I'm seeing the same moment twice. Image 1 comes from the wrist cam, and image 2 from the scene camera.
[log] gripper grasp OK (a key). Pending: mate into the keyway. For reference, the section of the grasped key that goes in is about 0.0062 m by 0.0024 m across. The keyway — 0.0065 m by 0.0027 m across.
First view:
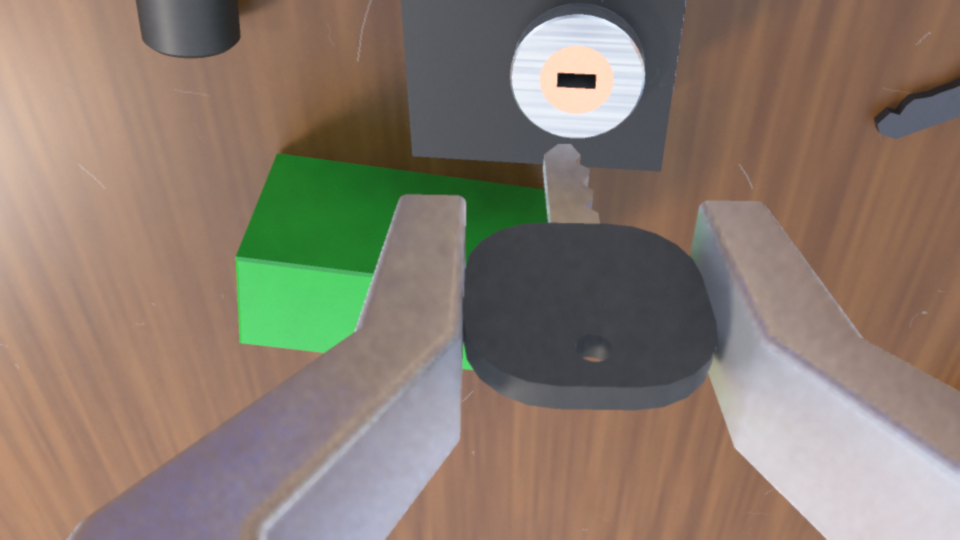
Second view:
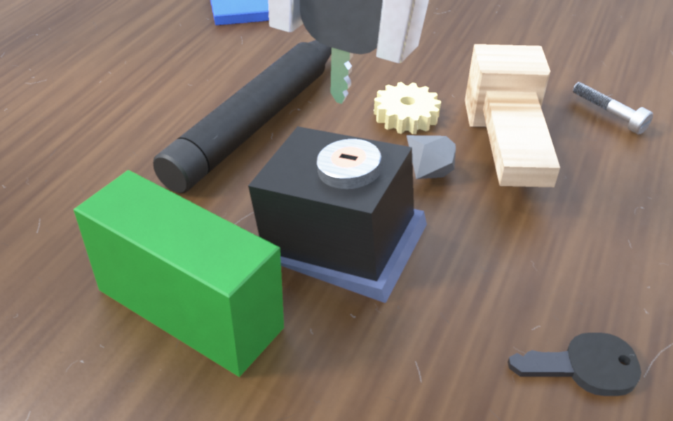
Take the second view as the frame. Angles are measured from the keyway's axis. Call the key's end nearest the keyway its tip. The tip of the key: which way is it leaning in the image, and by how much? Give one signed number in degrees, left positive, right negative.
7°
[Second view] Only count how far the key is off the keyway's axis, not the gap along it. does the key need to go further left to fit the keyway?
no
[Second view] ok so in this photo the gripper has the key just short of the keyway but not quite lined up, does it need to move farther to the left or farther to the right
farther to the right
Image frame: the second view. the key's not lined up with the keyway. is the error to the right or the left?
to the left
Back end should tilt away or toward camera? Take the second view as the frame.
away
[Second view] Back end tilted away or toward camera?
toward
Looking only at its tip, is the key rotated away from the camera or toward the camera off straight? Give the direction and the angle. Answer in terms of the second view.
Away from the camera, 4°
